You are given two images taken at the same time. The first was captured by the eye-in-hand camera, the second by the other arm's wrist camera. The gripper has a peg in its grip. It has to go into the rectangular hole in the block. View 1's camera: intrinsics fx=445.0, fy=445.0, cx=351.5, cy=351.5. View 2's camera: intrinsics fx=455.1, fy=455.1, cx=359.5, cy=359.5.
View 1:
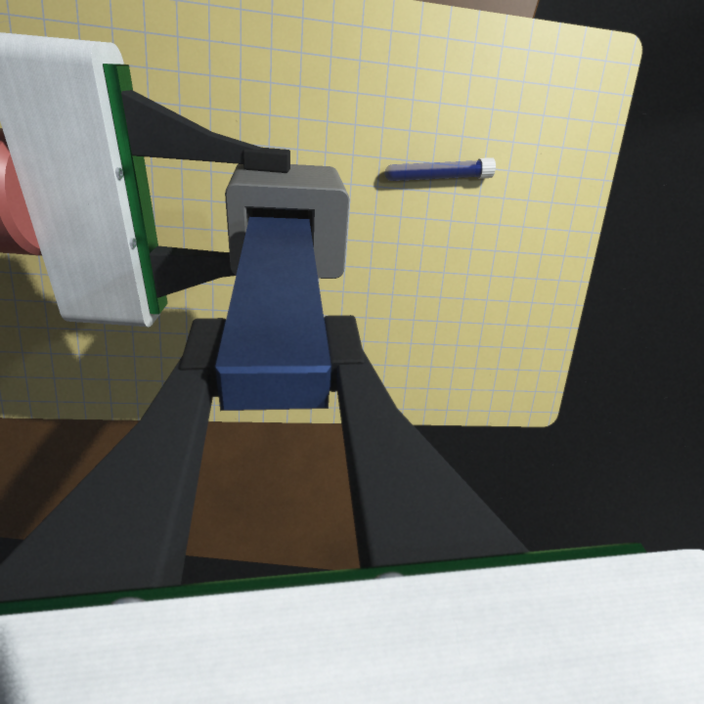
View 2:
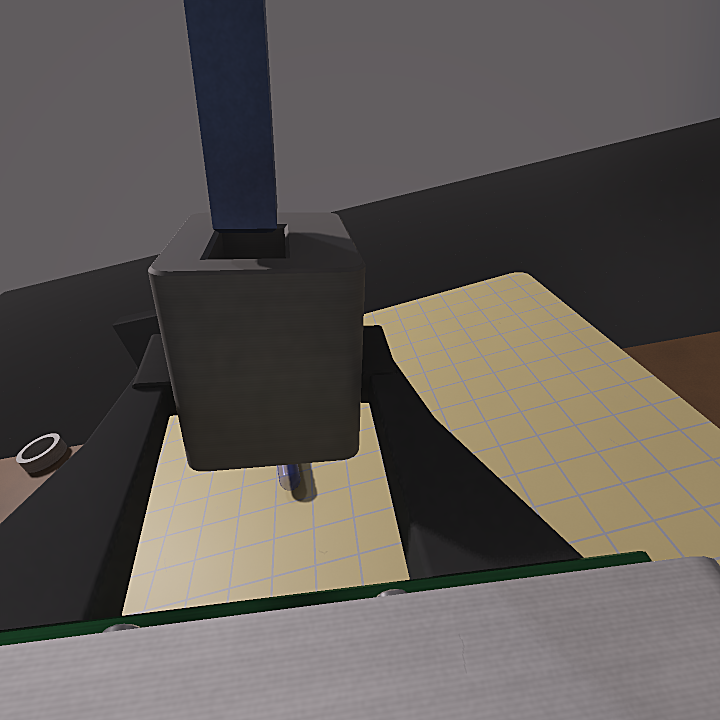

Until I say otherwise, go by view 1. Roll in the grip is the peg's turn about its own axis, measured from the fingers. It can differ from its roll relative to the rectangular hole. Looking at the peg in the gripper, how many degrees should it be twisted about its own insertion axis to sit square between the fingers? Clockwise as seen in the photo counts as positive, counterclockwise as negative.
-2°

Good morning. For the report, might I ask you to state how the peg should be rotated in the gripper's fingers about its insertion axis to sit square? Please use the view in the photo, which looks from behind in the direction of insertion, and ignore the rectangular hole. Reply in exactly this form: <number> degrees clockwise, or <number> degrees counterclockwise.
2 degrees counterclockwise
